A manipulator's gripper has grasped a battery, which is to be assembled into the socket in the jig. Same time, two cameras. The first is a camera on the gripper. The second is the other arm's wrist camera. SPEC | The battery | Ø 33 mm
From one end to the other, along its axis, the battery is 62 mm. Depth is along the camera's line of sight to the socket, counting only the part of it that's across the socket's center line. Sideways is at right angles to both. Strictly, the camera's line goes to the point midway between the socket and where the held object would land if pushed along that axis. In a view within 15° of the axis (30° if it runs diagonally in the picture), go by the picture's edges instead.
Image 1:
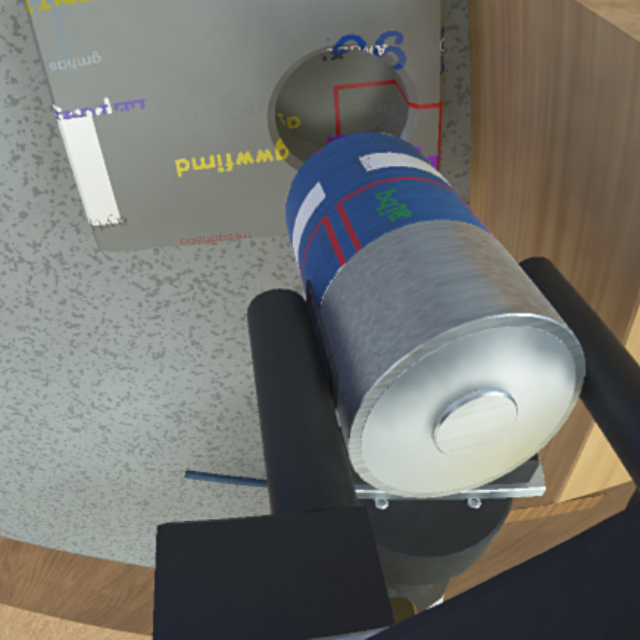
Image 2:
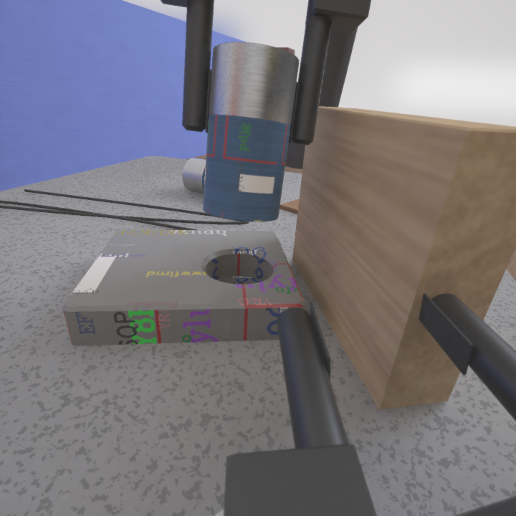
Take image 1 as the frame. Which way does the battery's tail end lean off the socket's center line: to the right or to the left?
right
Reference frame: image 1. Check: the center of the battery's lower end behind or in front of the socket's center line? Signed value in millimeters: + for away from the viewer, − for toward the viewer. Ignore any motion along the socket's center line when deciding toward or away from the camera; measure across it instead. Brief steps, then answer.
Image 1: leading end at (362, 206), socket at (344, 116)
Image 2: leading end at (240, 213), socket at (239, 264)
Let g be the gap along the axis, d the offset away from image 1's camera, and s the offset to the right in image 1
s ≈ -2.4 mm
In image 1 it looks 18.8 mm out along the axis: 0.47 g + 0.88 d + 0.02 s = 18.8
In image 2 it looks 22.3 mm out along the axis: 0.89 g - 0.44 d + 0.15 s = 22.3
Solving: g = 28.5 mm, d = 6.2 mm
Answer: +6.2
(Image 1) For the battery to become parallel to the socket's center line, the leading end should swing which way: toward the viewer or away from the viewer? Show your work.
If it were straight, the battery would be seen about 37° from end-on
It's seen about 30° from end-on
Its tail end leans 37 - 30 = 7° toward the viewer, so its leading end points away from the viewer
Answer: toward
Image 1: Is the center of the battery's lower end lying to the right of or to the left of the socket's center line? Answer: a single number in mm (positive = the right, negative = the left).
-2.4
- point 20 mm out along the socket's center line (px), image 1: (359, 158)
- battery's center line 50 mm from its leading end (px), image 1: (446, 365)
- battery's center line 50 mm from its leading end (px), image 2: (253, 87)
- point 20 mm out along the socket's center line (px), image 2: (241, 226)
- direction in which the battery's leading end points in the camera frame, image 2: [-0.11, 0.95, 0.31]
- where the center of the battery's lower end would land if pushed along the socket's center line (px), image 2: (238, 270)
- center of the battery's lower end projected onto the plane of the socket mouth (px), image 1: (342, 140)
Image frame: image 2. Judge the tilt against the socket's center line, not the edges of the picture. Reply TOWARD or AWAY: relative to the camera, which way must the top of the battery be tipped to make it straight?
TOWARD
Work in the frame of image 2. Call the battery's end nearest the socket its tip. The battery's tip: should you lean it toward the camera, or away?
away
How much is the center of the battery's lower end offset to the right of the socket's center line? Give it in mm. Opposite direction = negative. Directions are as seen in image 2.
-0.3
